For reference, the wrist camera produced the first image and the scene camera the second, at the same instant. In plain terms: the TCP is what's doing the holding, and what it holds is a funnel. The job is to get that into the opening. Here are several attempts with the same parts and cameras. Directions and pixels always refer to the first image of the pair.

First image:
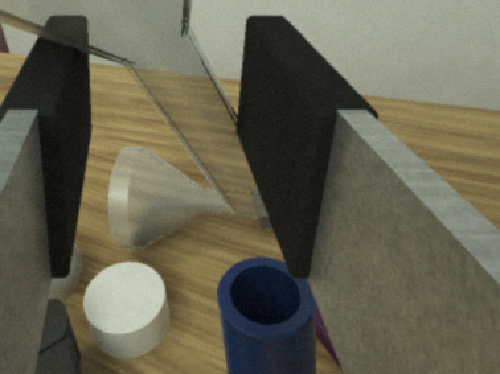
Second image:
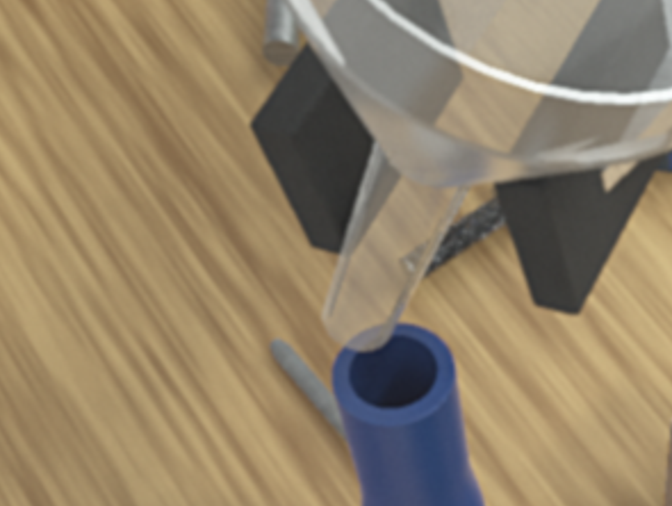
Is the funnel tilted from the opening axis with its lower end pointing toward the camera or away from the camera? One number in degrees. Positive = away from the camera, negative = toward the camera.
9
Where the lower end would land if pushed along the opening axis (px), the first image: (257, 271)

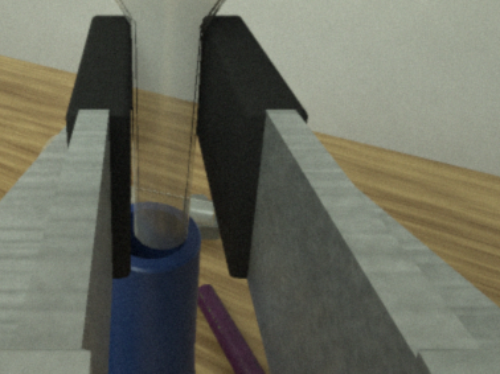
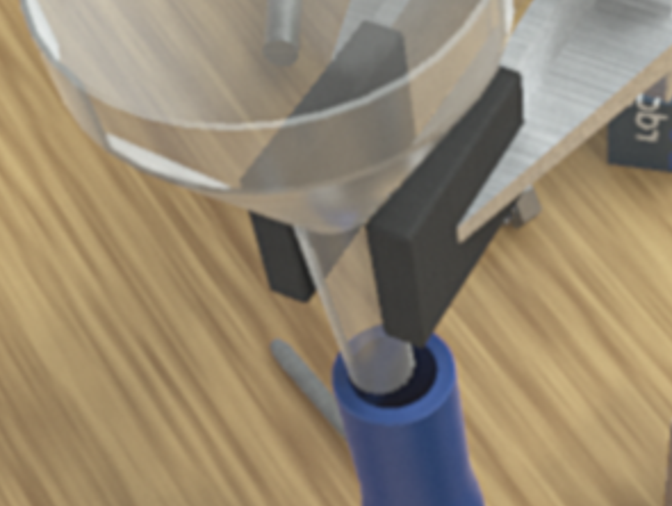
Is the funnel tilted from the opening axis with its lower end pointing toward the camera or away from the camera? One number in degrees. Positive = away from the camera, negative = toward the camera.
-2
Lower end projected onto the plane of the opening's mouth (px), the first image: (160, 232)

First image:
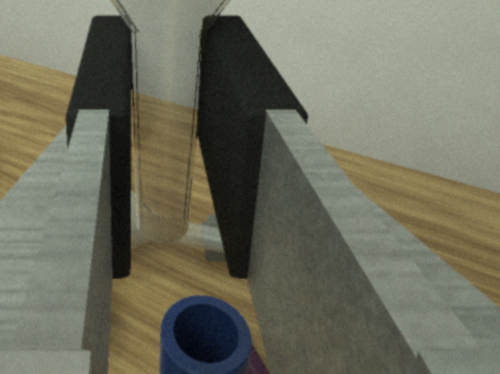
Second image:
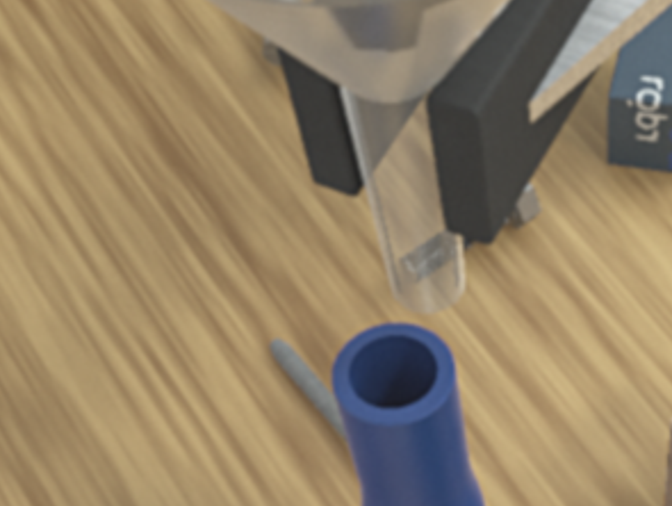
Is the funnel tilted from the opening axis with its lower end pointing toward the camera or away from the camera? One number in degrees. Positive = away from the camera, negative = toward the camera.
0
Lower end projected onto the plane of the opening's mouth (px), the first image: (159, 327)

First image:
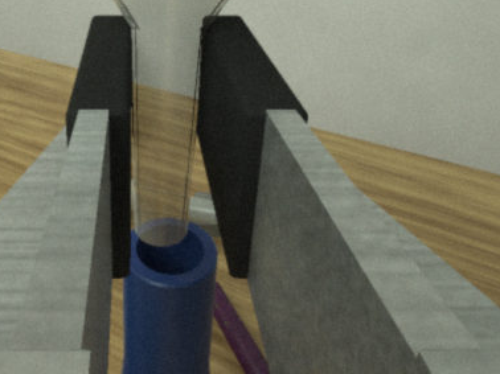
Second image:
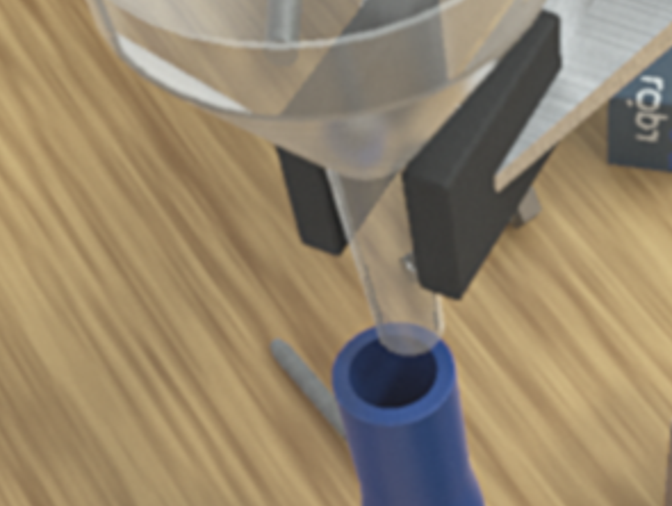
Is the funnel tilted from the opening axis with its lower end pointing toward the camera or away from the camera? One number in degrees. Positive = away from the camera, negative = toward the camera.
-1
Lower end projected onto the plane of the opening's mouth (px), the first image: (159, 261)

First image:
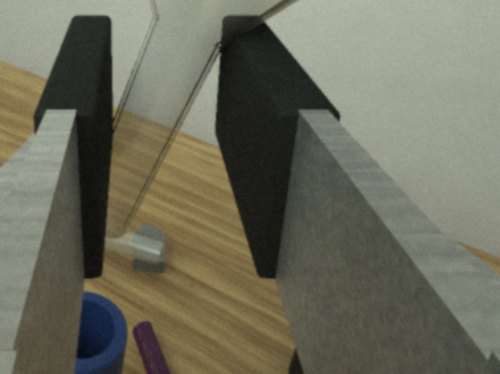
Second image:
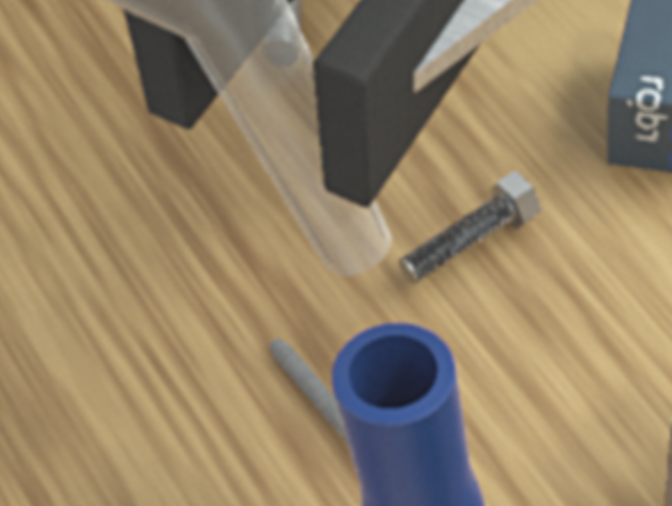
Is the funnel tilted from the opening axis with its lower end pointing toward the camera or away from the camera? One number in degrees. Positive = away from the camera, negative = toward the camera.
-1
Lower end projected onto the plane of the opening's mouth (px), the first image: (90, 328)
